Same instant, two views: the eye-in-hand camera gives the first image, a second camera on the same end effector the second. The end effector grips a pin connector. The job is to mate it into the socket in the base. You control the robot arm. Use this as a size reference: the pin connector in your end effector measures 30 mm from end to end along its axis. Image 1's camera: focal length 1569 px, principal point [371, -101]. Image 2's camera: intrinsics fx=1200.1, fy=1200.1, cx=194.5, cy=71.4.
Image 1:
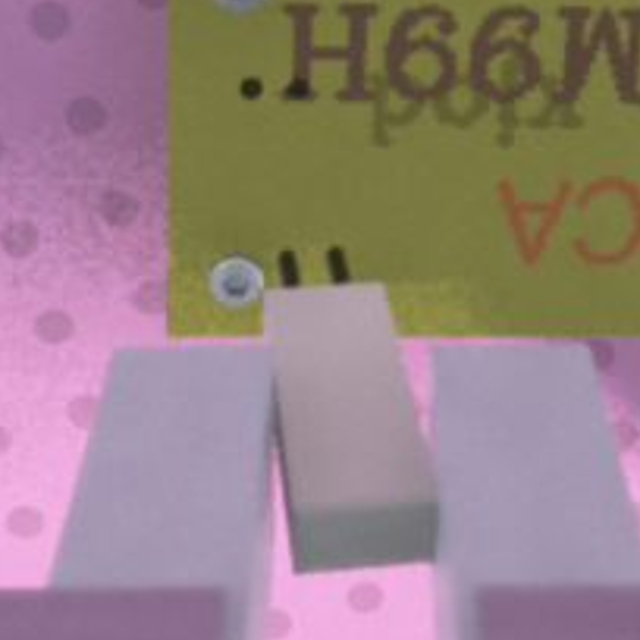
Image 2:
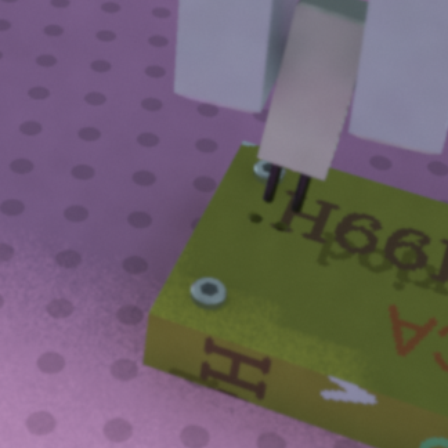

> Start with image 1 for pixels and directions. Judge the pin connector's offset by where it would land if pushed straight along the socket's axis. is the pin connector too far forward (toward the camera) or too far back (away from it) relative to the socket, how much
too far back, 8 mm
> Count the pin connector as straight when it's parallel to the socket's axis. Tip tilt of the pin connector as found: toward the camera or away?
As found, the tip is tilted 2° toward the camera.
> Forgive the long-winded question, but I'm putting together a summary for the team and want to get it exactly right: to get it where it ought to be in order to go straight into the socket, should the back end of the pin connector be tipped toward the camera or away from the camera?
Toward
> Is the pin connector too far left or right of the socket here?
right
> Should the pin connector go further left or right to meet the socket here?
left
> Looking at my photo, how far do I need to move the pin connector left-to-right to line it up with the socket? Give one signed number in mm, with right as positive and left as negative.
-2 mm
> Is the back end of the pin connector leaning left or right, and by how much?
Right, 4°
